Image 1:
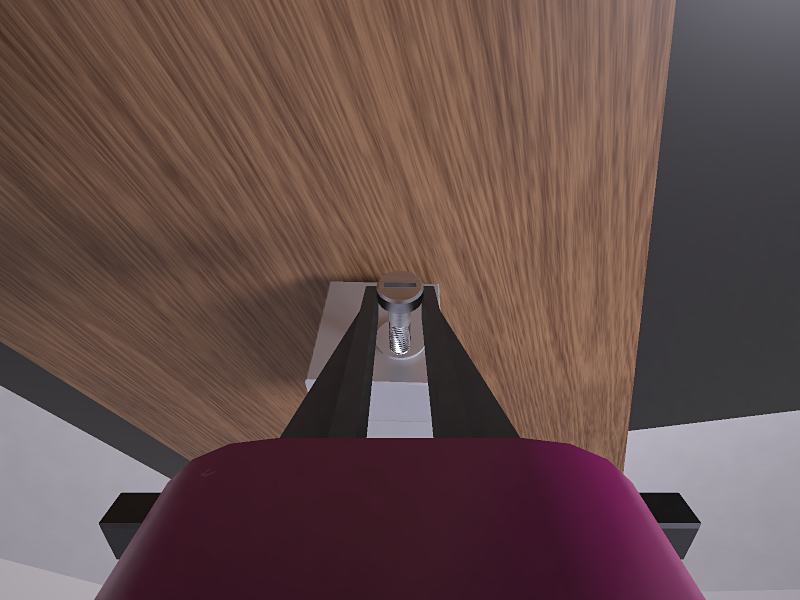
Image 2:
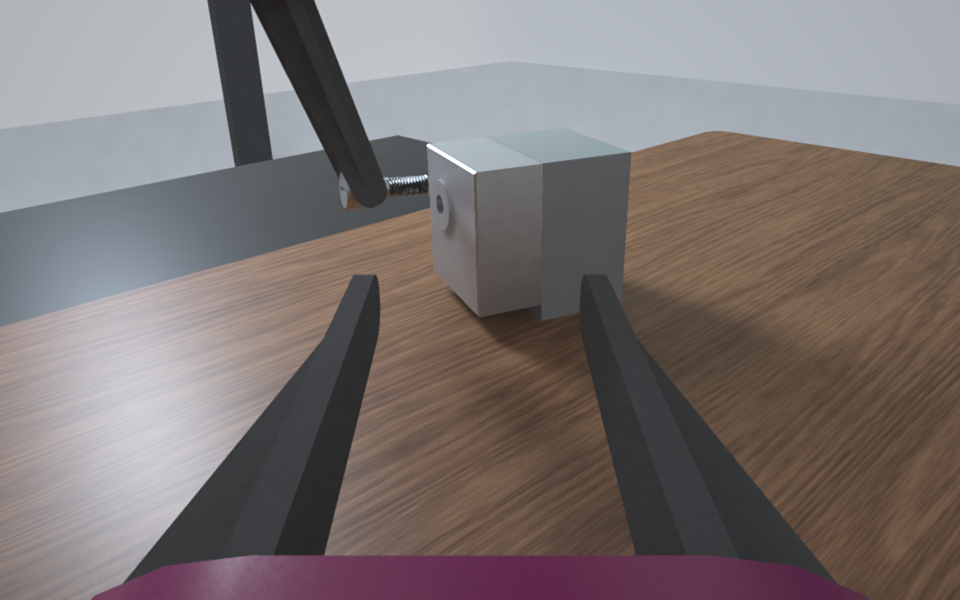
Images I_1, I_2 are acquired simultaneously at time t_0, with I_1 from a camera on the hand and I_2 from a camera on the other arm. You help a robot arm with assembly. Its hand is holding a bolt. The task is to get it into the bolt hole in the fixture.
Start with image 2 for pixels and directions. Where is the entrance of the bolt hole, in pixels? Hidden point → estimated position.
(439, 204)

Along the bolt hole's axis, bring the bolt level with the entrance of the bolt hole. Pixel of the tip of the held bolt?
(438, 183)

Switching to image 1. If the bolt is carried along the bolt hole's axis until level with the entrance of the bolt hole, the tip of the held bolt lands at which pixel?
(399, 355)

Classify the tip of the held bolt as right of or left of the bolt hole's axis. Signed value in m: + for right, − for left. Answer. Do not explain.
-0.0004

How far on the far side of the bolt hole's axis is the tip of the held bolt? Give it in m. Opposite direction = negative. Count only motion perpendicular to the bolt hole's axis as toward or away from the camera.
-0.0092

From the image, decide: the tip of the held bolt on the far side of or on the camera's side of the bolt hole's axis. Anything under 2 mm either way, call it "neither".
Camera's side

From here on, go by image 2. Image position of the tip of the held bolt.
(426, 184)

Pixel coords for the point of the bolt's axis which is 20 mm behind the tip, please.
(378, 187)

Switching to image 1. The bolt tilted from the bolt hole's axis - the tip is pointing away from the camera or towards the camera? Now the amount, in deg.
4 degrees away

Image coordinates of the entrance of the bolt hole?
(400, 337)

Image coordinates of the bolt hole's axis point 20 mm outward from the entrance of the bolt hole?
(400, 302)

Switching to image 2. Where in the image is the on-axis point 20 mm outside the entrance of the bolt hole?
(392, 211)

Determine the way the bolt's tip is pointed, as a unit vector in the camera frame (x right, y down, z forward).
[0.92, -0.12, 0.36]

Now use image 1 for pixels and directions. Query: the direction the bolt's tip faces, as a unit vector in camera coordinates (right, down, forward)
[0.00, 0.68, 0.74]

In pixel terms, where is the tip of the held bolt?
(399, 346)

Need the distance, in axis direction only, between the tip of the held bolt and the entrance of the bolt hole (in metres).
0.0051

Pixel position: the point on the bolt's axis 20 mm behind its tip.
(399, 313)
